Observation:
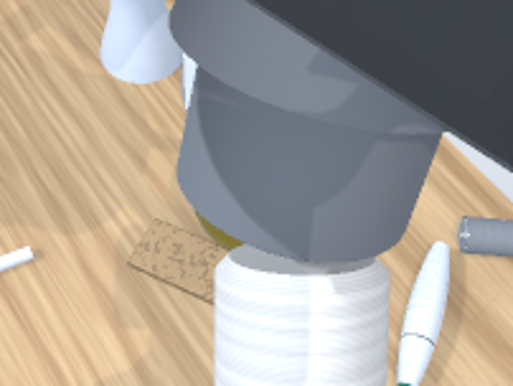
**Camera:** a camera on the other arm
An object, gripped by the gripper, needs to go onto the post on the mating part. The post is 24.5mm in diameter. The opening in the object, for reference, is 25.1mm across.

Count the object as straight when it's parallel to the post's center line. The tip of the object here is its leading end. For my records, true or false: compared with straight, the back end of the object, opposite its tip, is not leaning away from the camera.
True
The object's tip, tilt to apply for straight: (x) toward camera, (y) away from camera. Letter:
x
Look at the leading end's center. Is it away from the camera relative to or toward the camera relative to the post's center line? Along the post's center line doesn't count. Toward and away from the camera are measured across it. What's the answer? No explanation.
away
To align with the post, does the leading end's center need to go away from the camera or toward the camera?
toward
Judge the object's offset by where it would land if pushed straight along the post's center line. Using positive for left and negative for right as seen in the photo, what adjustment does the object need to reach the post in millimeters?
-1 mm
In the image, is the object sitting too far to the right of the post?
No
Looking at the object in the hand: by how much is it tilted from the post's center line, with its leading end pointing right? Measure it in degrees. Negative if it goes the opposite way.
-13
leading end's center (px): (292, 189)
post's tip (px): (301, 255)
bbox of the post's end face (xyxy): [229, 238, 375, 275]
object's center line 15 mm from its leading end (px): (318, 99)
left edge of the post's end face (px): (229, 253)
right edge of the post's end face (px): (375, 257)
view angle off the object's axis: 59°
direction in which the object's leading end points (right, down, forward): [-0.19, 0.84, 0.51]
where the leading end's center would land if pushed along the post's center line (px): (291, 245)
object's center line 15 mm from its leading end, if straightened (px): (293, 86)
